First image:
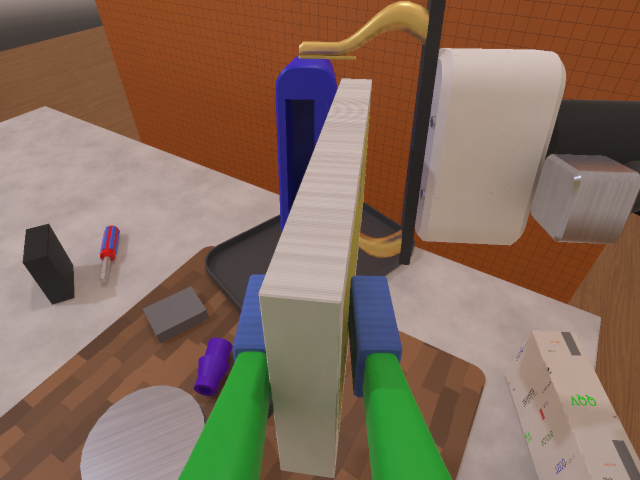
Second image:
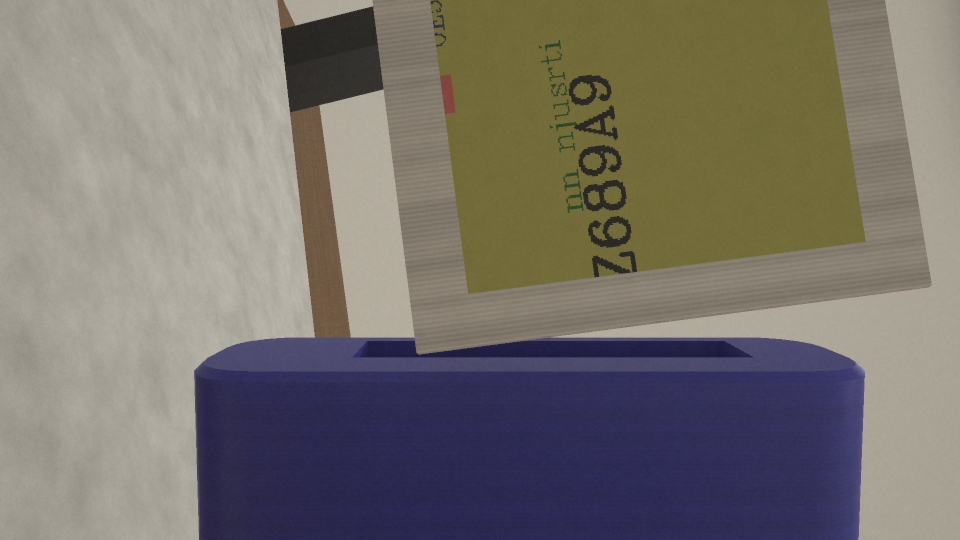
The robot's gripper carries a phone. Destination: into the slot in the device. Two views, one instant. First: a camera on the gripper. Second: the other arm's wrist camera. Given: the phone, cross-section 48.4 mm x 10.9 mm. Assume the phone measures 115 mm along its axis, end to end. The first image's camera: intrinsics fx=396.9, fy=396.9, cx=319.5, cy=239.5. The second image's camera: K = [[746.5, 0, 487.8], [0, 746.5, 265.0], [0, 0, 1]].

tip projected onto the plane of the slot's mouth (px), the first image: [352, 138]
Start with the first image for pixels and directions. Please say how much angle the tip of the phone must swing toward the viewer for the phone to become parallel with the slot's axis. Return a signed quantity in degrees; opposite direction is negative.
-7
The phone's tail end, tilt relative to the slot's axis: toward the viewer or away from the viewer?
away
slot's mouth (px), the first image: [300, 160]
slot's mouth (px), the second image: [549, 348]
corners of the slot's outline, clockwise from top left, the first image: [285, 99], [314, 99], [314, 213], [288, 212]
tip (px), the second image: [661, 320]
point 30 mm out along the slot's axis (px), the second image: [550, 115]
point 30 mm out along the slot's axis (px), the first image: [296, 184]
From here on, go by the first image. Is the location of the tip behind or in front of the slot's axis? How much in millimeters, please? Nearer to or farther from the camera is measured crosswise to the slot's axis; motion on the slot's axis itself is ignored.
8.7 mm in front
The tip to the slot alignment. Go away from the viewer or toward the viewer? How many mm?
8.7 mm away
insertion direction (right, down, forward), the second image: [0.00, 1.00, 0.07]
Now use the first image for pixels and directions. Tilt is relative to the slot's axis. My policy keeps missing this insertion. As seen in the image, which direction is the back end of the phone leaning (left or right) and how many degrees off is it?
Left, 8 degrees
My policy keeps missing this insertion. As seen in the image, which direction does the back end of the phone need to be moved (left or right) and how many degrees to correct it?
Right, 8 degrees
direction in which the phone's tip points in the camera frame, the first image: [0.14, -0.58, 0.81]
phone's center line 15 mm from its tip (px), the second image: [640, 173]
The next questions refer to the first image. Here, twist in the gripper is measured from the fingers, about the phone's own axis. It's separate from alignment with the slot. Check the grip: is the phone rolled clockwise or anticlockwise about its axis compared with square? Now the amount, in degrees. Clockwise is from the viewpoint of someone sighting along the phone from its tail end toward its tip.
1° anticlockwise
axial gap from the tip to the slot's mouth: 6.9 mm
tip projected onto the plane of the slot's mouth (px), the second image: [660, 388]
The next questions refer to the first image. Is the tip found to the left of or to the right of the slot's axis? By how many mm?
22.0 mm right
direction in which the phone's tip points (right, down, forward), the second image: [0.13, 0.99, -0.06]
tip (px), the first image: [353, 142]
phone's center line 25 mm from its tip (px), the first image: [348, 169]
